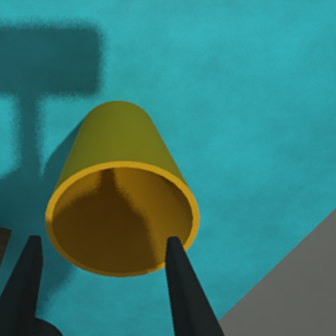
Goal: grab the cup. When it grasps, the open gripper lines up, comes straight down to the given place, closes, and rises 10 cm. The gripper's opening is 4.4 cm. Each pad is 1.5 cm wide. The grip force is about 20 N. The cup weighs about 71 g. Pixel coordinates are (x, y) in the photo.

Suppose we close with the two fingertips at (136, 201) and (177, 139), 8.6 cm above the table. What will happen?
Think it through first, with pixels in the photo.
Way in: clear.
The fingers overlap it by 0.7 cm from their tips.
Width at the pads: 0.5 cm
Once gripped, the pads press on it head-on.
Weight: about 71 g
Center of mass: (119, 168), 3.9 cm horizontally from the middle of where it's gripped
The pads can hold that.
Answer: It's held firmly, and lifts cleanly.
